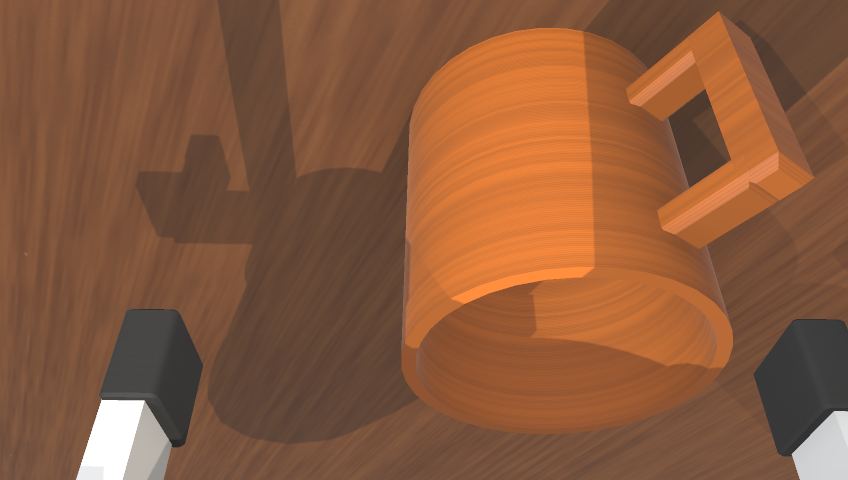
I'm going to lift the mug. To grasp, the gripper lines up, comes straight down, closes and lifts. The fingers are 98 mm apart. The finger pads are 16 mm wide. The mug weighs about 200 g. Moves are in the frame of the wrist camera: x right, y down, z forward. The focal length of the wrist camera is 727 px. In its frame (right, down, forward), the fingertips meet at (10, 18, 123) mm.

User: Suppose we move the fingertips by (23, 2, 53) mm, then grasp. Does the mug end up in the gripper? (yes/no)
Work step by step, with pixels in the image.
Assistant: Open fingertips: (355, 318) and (759, 324)
Their height above the table: 71 mm
Way in: clear.
The fingers overlap it by 9 mm from their tips.
Width at the pads: 76 mm
Once gripped, the pads press on it head-on.
Weight: about 200 g
Center of mass: (559, 206), 1 mm horizontally from the middle of where it's gripped
The pads can hold that.
Answer: yes

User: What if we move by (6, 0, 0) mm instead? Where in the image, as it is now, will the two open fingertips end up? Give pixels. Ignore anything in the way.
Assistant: (225, 338) and (802, 347)
